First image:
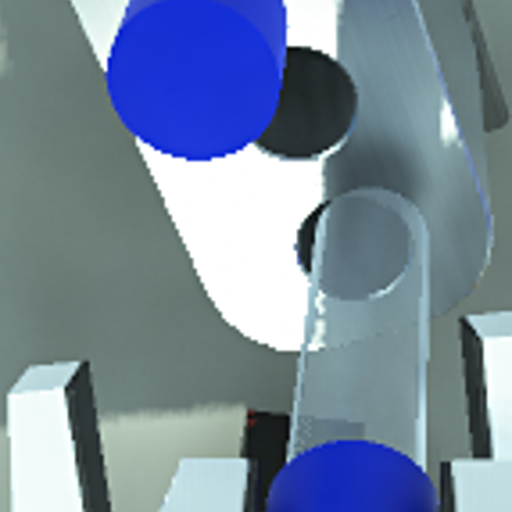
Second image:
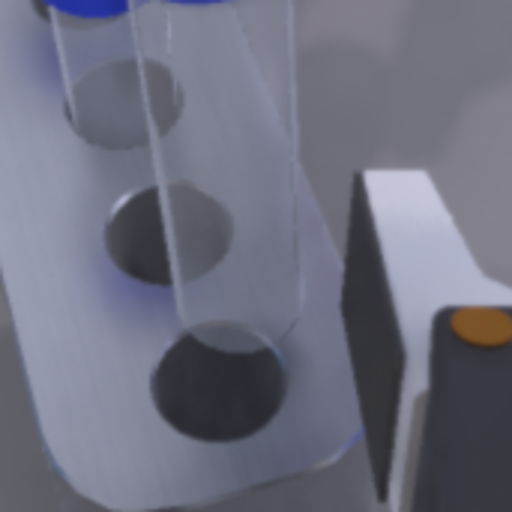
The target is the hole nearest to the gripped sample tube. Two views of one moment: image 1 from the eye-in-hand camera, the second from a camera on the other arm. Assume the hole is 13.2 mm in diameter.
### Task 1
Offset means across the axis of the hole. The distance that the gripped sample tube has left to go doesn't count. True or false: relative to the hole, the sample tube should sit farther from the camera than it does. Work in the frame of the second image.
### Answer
False
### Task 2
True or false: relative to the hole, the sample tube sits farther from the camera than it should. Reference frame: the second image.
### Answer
True
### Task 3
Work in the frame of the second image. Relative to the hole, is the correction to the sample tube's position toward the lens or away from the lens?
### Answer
Toward the lens
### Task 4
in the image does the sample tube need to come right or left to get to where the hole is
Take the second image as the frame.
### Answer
left
